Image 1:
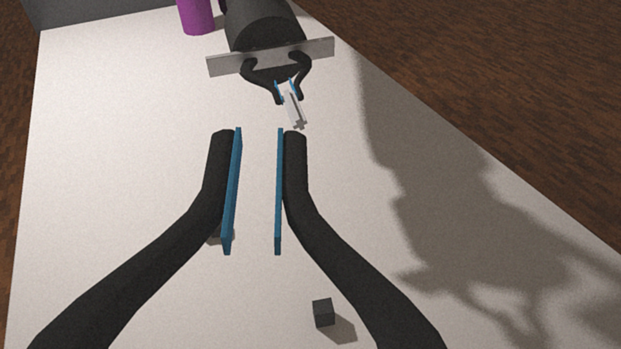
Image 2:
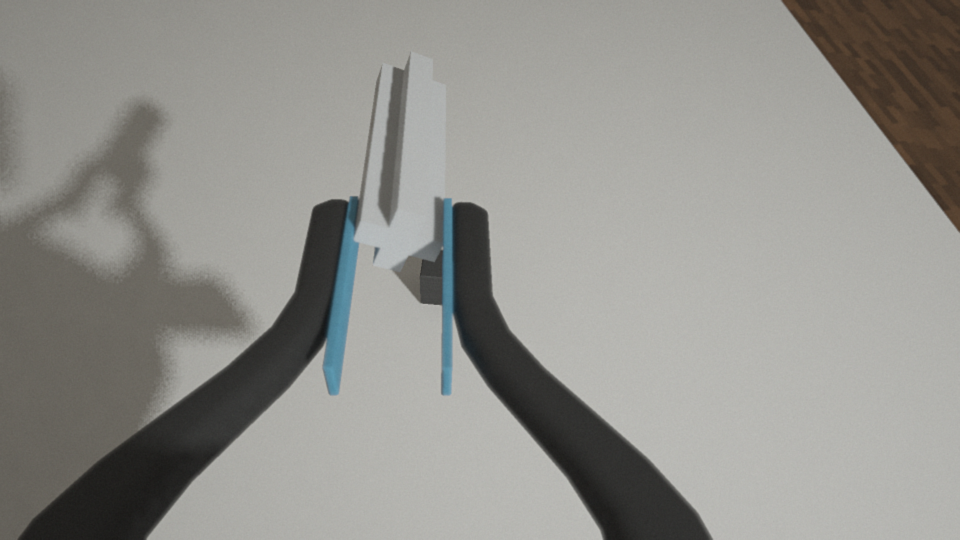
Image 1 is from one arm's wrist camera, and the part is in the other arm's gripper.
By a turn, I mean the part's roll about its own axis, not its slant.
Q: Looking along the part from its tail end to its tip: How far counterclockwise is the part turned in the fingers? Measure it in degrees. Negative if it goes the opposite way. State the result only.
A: -20
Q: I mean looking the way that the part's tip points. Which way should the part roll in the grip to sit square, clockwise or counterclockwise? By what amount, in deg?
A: 20° counterclockwise
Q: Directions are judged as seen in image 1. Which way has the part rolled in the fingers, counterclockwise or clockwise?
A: Counterclockwise
